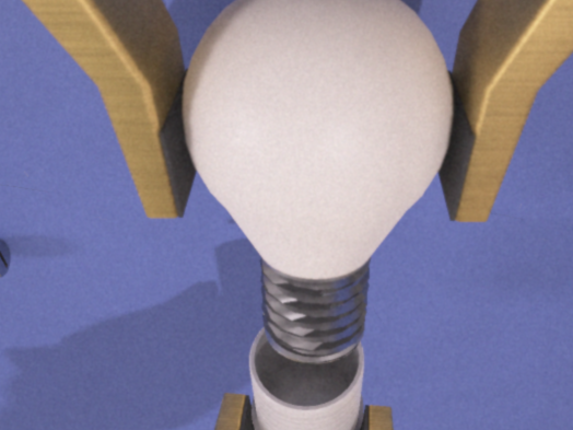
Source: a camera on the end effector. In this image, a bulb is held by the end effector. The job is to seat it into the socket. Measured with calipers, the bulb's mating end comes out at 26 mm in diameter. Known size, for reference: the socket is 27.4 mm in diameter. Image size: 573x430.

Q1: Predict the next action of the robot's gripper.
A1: Swing the bulb's tail end 12° closer to the camera, pivoting on its leading end. Shift the bulb 1.9 mm left and 2.2 mm closer to the camera. Then guide it straight in.
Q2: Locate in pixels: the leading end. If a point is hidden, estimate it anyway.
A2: (314, 327)
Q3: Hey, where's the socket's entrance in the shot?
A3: (306, 355)
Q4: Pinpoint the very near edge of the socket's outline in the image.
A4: (306, 406)
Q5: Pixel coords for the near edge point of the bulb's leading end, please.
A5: (314, 363)
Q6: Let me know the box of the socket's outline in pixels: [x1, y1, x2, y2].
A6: [254, 312, 359, 406]
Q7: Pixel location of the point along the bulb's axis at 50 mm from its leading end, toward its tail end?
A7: (316, 146)
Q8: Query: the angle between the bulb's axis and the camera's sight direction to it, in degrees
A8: 46°
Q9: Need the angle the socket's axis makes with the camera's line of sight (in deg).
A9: 31°
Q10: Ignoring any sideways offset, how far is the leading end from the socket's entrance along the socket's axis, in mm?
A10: 9.5 mm
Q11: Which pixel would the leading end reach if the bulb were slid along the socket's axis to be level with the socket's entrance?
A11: (314, 348)
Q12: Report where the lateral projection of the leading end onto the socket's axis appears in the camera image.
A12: (306, 334)
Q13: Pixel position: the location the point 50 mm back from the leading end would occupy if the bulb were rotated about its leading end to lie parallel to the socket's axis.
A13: (314, 173)
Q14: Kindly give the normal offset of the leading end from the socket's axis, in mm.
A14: 2.9 mm
